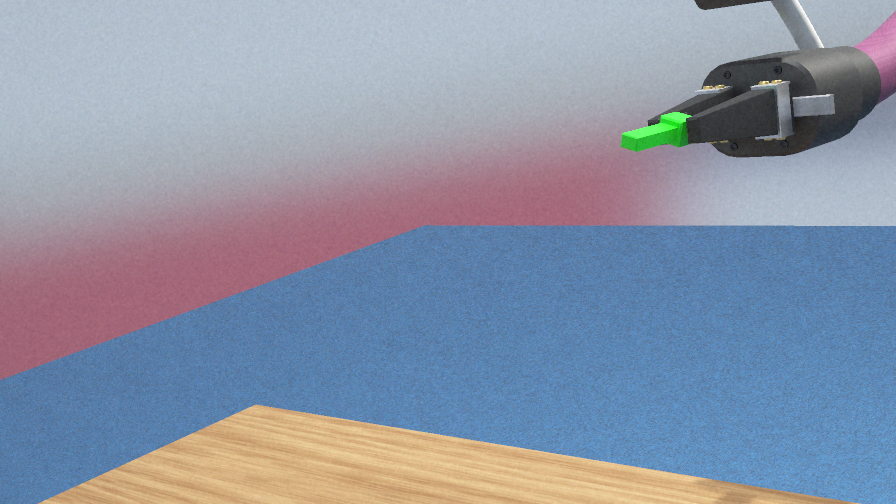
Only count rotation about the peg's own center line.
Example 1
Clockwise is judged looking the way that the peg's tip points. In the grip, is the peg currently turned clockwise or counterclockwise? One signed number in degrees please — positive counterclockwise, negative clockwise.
18
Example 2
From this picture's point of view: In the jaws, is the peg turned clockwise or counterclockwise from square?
clockwise
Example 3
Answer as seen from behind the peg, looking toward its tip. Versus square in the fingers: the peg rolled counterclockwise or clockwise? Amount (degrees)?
18° counterclockwise
